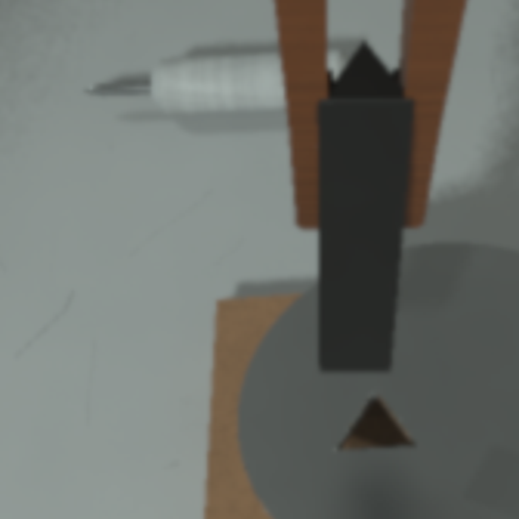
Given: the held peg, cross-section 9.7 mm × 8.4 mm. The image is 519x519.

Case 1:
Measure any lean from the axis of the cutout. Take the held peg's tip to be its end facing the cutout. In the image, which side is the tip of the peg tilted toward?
Left
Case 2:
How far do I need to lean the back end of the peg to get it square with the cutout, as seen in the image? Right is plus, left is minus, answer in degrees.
-6°
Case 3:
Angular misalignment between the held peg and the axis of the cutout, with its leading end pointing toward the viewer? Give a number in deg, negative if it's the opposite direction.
-3
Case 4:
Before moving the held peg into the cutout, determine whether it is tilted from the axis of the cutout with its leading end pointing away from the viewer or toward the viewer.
away
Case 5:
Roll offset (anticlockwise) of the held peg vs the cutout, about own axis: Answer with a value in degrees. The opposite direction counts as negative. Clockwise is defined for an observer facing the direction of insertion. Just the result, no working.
1
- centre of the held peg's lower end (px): [354, 356]
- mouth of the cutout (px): [376, 427]
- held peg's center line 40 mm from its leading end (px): [363, 140]
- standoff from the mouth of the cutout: 0.017 m
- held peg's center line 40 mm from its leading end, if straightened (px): [324, 129]
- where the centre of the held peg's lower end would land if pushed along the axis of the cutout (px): [363, 425]
